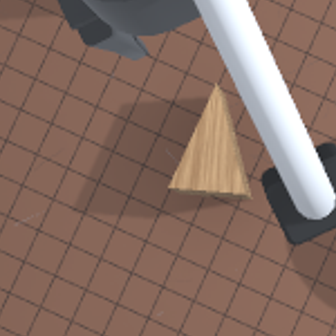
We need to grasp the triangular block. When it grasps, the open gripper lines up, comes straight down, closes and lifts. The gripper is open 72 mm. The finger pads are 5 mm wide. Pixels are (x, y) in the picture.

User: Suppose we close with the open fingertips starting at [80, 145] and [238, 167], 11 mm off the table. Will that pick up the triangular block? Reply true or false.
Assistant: false
